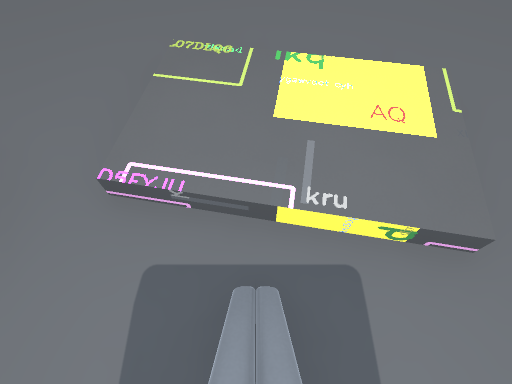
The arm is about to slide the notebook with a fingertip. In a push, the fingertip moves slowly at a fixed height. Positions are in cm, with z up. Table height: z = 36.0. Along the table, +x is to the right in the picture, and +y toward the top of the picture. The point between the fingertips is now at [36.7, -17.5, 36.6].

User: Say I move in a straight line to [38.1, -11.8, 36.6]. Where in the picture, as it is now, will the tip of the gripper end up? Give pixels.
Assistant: [290, 150]

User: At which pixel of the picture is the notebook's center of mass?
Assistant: [295, 126]

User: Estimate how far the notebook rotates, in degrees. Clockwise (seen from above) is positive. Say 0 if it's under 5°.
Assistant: 0

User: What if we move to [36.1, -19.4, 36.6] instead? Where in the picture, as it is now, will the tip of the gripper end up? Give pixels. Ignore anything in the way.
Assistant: [231, 371]

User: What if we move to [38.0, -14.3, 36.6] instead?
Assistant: [291, 205]

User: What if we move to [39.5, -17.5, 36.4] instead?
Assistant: [347, 299]
